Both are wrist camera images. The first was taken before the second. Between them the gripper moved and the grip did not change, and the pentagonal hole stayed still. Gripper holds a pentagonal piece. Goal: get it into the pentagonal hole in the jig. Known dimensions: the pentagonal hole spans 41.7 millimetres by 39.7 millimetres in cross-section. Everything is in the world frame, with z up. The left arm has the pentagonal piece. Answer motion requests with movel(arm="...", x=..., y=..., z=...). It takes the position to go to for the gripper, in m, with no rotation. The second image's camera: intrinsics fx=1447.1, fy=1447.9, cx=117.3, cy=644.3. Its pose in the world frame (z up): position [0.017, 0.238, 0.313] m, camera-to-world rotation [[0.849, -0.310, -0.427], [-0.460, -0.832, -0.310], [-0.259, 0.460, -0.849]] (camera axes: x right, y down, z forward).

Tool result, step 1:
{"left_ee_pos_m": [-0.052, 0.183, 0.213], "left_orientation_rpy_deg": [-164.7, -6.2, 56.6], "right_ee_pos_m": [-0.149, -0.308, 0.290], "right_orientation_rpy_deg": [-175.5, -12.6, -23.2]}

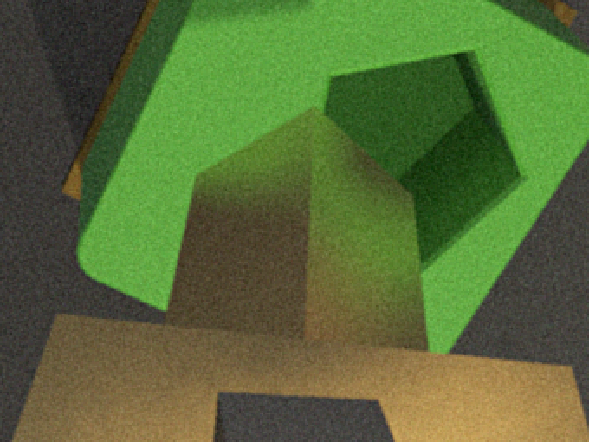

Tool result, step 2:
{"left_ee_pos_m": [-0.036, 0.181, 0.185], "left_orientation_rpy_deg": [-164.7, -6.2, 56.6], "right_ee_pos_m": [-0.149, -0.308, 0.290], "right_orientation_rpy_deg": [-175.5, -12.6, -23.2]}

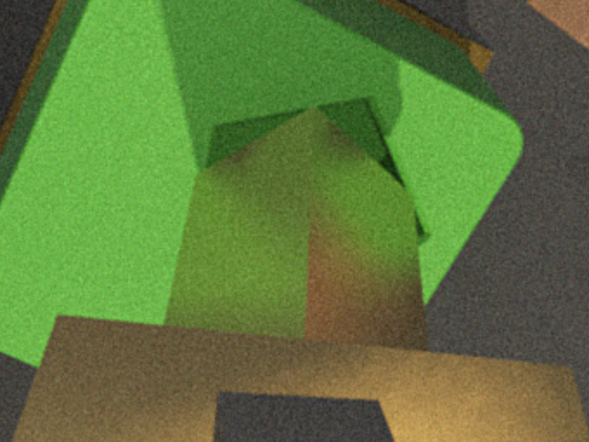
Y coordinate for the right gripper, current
-0.308 m
